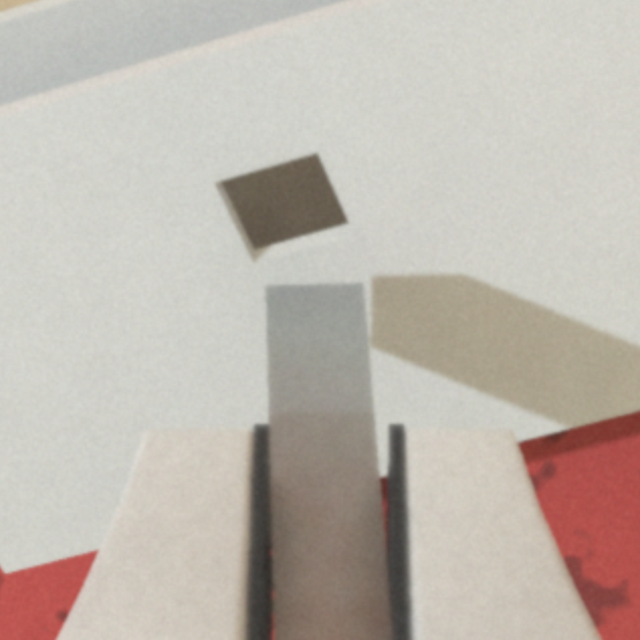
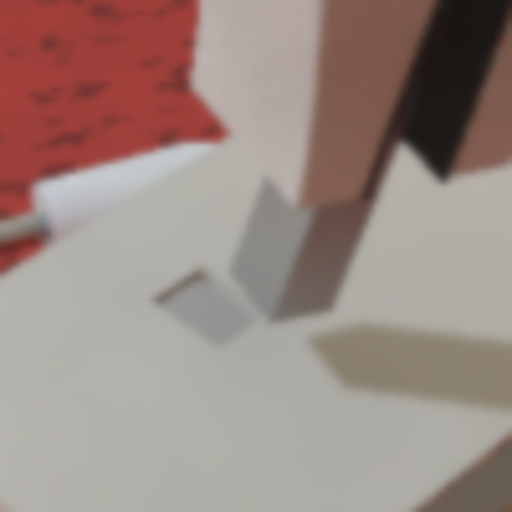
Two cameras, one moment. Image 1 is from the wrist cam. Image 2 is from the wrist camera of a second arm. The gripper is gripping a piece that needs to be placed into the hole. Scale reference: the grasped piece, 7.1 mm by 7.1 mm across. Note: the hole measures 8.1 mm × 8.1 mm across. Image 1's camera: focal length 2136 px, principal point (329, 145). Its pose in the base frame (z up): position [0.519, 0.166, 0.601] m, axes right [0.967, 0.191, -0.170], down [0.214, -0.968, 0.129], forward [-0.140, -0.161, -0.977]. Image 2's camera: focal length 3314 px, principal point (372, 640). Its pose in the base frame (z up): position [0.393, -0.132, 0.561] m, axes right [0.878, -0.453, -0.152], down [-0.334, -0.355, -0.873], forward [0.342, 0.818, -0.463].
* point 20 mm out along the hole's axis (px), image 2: (265, 136)
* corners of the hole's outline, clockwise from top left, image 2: (150, 300), (202, 266), (269, 313), (218, 348)
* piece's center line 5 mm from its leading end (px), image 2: (295, 252)
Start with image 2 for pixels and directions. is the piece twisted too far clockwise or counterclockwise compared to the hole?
clockwise
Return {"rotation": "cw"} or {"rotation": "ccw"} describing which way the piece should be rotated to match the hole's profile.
{"rotation": "ccw"}
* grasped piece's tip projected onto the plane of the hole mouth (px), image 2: (262, 342)
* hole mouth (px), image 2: (210, 306)
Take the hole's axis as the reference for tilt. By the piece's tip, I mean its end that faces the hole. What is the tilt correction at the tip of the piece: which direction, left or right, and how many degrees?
Right, 2°
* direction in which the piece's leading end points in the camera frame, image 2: [-0.31, 0.68, 0.66]
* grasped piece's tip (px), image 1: (314, 319)
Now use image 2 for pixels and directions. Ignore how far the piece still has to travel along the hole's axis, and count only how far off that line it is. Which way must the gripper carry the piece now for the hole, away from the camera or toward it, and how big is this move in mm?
Away from the camera, 2.5 mm.
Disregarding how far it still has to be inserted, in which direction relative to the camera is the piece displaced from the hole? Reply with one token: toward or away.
toward
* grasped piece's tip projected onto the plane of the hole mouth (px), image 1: (315, 268)
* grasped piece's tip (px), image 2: (279, 294)
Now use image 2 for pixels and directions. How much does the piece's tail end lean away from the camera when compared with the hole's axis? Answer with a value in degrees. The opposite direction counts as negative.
1
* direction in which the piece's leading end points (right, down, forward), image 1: [-0.04, -0.59, 0.80]
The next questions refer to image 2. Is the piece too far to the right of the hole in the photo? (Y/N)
Y
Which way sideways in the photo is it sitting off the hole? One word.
right
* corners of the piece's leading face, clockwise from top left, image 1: (265, 283), (363, 280), (362, 354), (267, 356)
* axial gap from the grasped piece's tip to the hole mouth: 5.8 mm
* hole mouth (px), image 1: (284, 209)
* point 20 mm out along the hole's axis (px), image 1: (279, 393)
